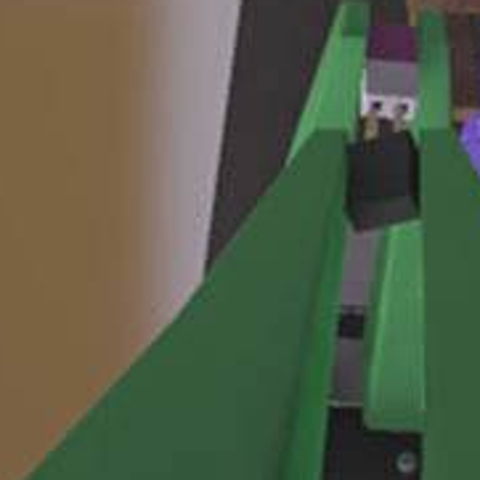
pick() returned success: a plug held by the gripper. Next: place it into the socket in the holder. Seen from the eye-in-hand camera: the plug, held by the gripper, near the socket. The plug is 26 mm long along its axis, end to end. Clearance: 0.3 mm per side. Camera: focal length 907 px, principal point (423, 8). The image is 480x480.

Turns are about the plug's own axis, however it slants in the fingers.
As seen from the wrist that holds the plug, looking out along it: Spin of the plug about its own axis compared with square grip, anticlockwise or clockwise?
Anticlockwise

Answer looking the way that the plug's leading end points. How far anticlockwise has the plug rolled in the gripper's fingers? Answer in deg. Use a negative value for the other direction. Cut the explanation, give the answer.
17.5

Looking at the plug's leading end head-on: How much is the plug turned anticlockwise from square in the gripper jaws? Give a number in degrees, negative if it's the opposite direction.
-17.5

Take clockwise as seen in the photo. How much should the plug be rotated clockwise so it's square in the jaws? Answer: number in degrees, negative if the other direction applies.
17.5

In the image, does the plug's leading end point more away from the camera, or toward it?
Away
